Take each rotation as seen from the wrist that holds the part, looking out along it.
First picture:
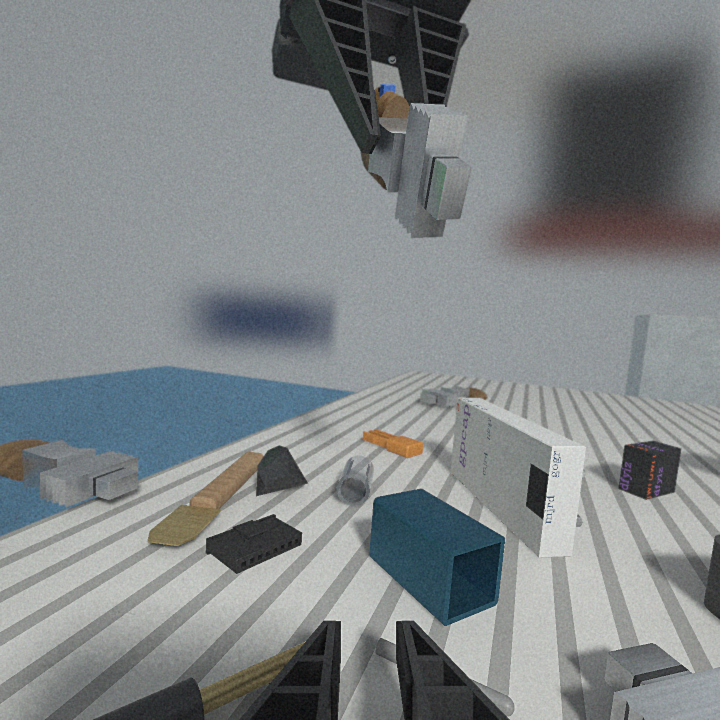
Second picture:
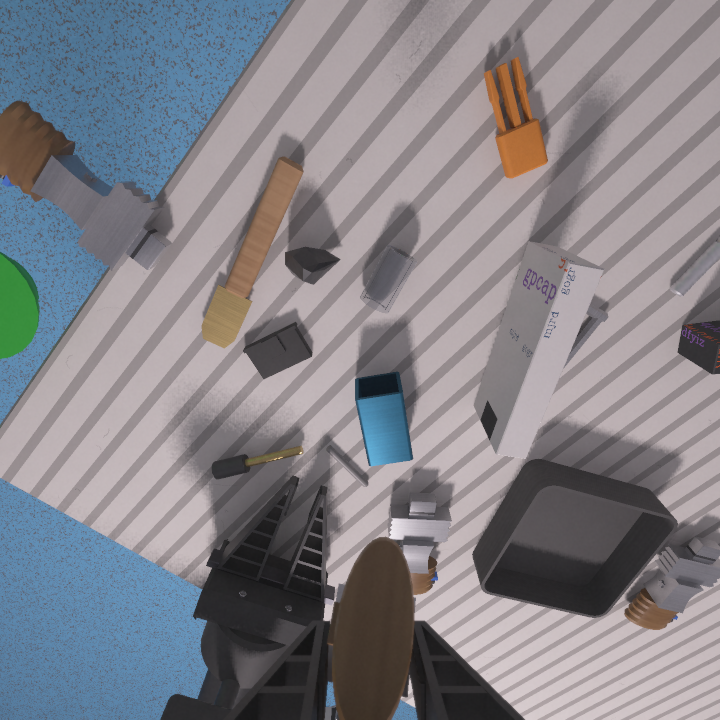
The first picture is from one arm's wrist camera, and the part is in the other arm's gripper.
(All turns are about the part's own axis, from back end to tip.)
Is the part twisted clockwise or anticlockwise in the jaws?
clockwise
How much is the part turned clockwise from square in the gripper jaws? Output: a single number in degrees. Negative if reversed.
9
